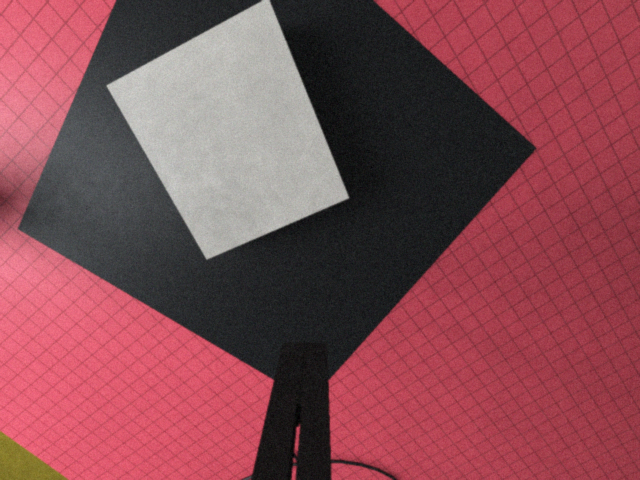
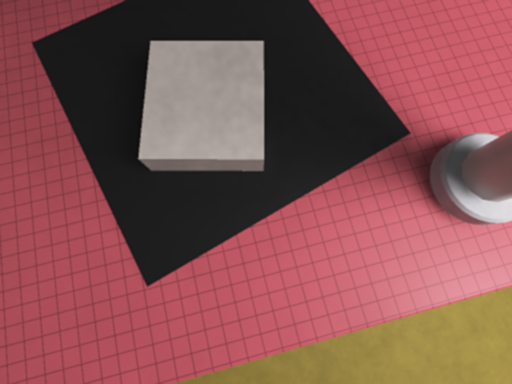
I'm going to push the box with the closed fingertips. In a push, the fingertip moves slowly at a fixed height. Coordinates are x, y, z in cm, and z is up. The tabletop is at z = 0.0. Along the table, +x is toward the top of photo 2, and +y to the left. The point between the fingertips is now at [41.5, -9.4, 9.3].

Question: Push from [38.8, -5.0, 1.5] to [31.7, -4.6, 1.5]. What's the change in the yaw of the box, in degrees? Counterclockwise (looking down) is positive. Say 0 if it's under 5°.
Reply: 20
